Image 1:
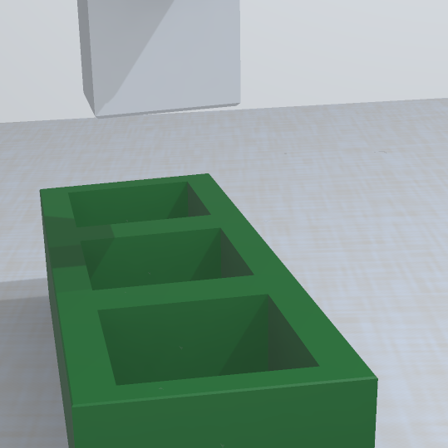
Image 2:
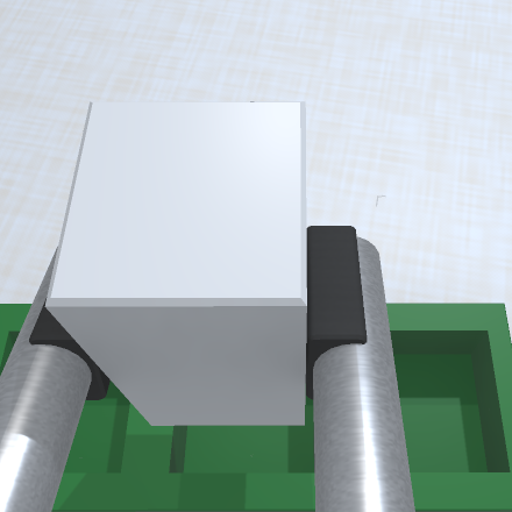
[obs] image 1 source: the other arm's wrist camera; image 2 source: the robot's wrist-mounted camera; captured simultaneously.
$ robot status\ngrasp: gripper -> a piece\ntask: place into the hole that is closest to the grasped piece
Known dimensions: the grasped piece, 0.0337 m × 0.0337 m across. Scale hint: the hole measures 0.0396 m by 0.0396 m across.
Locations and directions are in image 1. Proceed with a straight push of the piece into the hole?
Yes. It's lined up and straight, so guide it straight in.
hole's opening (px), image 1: [161, 256]
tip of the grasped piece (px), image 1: [157, 100]
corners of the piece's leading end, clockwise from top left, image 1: [86, 95], [209, 84], [236, 105], [98, 118]
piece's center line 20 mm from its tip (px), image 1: [153, 16]
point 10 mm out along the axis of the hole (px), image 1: [159, 220]
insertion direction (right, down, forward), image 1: [0.09, 0.92, 0.38]
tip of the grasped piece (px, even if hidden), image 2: [232, 351]
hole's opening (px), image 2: [245, 397]
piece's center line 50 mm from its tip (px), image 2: [206, 258]
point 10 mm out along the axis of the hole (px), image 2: [242, 388]
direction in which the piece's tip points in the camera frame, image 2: [0.00, 0.53, 0.85]
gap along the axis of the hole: 40.7 mm
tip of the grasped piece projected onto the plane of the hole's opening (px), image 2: [245, 395]
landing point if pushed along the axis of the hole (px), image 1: [163, 256]
